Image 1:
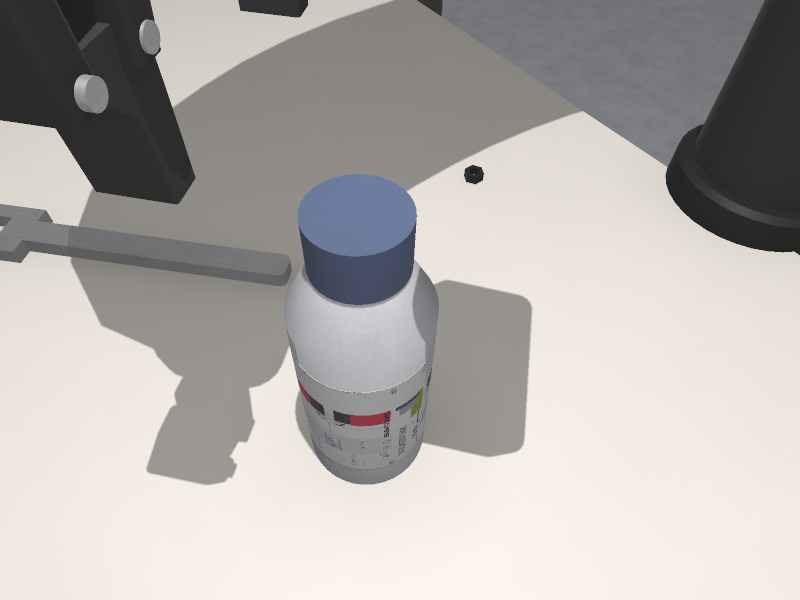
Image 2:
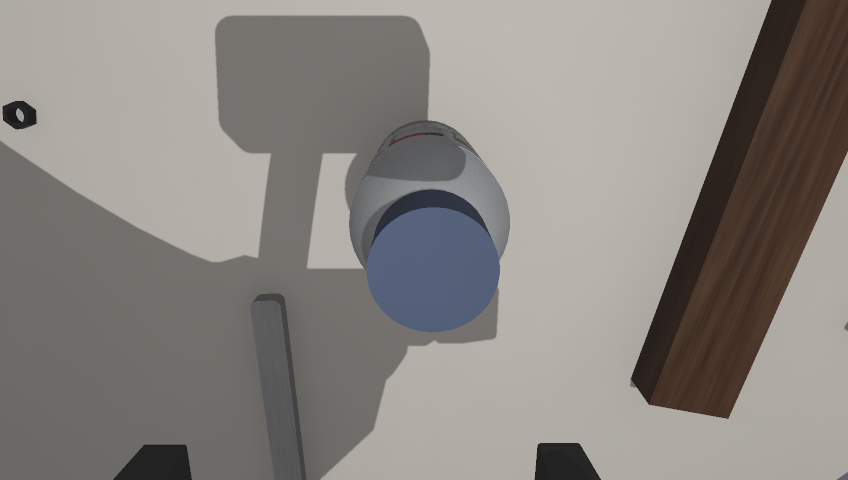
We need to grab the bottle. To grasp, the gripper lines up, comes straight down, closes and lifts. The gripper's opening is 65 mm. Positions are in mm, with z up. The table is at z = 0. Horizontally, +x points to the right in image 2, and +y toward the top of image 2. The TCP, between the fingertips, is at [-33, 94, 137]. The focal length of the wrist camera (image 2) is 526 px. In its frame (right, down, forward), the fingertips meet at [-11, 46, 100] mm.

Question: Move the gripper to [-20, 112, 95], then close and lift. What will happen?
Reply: It slips out as the fingers close.

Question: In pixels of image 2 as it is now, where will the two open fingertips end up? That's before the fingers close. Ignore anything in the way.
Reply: [298, 304] and [551, 304]

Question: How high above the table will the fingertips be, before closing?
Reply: 95 mm
